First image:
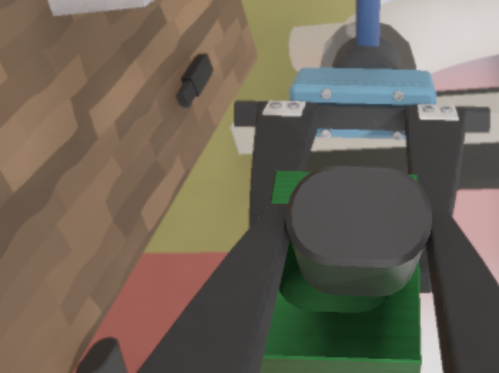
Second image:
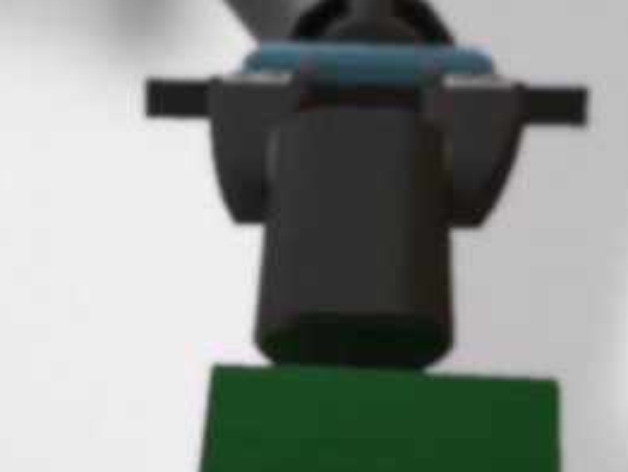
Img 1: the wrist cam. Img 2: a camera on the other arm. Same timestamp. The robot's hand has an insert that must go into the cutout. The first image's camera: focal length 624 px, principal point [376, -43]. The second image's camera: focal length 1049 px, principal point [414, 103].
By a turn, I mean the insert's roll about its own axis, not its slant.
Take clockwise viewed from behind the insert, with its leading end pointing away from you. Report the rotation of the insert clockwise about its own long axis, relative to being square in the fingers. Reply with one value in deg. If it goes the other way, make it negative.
0
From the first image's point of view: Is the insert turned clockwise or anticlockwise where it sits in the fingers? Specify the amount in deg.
0 degrees
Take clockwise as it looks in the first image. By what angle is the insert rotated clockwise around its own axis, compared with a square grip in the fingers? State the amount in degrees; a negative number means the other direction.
0
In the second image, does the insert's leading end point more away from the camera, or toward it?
Toward
